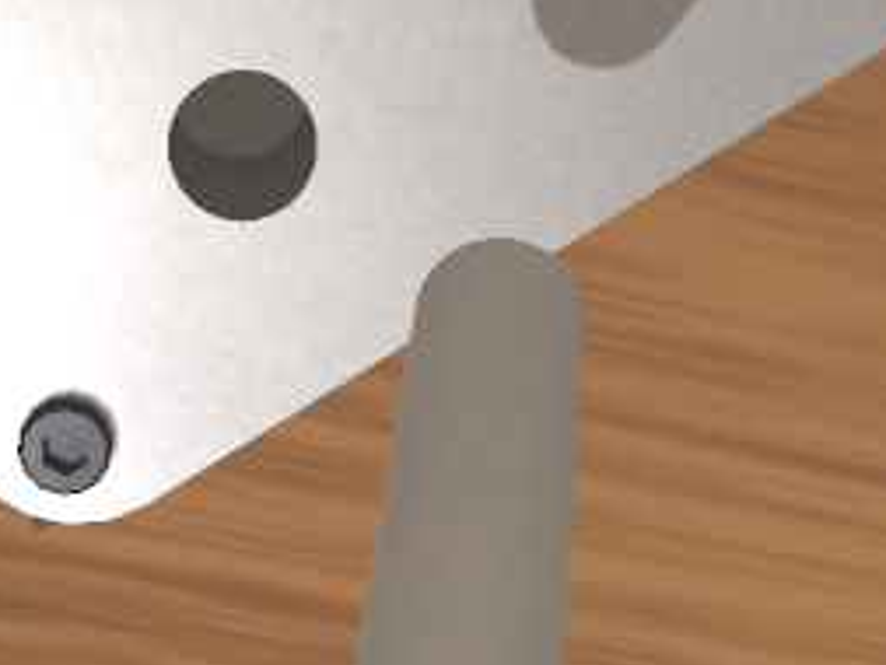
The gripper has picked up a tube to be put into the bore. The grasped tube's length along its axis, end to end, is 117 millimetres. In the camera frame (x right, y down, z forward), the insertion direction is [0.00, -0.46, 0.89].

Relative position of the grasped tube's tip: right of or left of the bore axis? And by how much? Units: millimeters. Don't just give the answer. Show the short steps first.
Tip at x=498, y=318, bore at x=242, y=146
Gap along the axis ≈ 29.6 mm
Pushed straight in, it lands at x=453, y=172
Its miss has a component of 211.8 px right
Scale that way ≈ 18.41 px/mm
Offset = 211.8 / 18.41 = 11.5 mm
=> 11.5 mm right
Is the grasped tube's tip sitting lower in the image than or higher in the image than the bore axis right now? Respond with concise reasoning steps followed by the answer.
Tip at x=498, y=318, bore at x=242, y=146
Gap along the axis ≈ 29.6 mm
Pushed straight in, it lands at x=453, y=172
Its miss has a component of 26.6 px down in the image
Scale that way ≈ 18.59 px/mm
Offset = 26.6 / 18.59 = 1.4 mm
=> lower
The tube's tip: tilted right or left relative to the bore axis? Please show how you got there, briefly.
Tip at x=498, y=318
30 mm back along its center line: x=465, y=615
If it were straight, that would be at x=563, y=529
The difference has a component of 93.2 px left
At about 25.92 px/mm, that's 93.2 / 25.92 = 3.6 mm
Its tail end leans asin(3.6 / 30) = 7° that way, so its tip points right
=> right
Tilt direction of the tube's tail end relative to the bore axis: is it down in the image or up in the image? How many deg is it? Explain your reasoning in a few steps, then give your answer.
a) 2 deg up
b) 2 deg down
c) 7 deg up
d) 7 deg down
Tip at x=498, y=318
30 mm back along its center line: x=465, y=615
If it were straight, that would be at x=563, y=529
The difference has a component of 89.3 px down in the image
At about 24.69 px/mm, that's 89.3 / 24.69 = 3.6 mm
Its tail end leans asin(3.6 / 30) = 7° that way, so its tip points up in the image
=> d
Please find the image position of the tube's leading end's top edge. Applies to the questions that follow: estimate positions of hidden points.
x=501, y=237
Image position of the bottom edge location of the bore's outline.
x=242, y=221
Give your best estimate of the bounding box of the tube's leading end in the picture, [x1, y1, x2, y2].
[414, 238, 583, 397]
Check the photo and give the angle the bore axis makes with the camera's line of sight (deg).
12
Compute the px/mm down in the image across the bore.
18.7
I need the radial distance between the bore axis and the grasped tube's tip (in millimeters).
11.6
